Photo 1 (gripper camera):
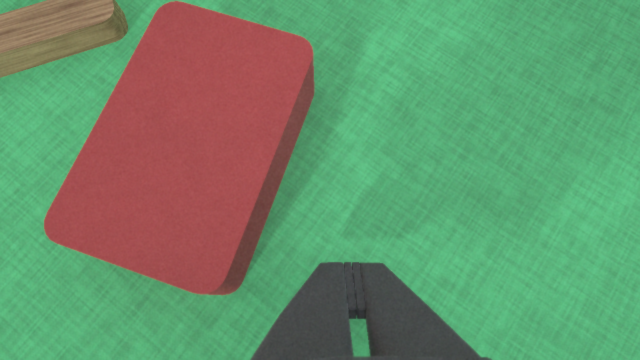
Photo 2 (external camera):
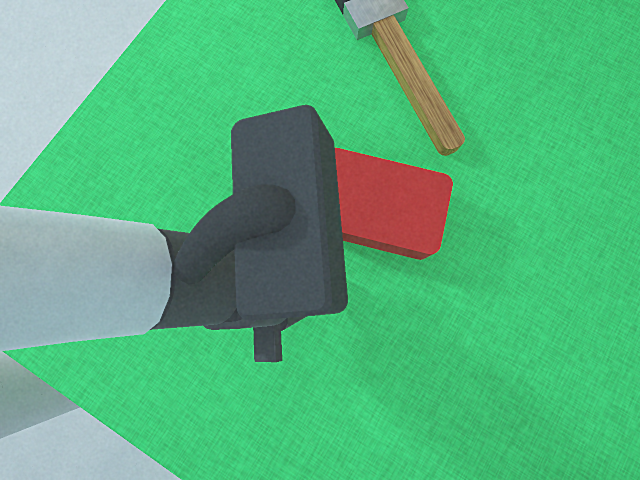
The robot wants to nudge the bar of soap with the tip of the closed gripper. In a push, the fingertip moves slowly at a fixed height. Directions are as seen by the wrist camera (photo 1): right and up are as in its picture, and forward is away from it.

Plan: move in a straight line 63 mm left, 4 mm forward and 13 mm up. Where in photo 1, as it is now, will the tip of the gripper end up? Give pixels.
[167, 224]

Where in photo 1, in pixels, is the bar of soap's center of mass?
[199, 146]

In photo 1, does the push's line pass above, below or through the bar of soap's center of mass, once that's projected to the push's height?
Below it

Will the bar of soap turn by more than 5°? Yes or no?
Yes
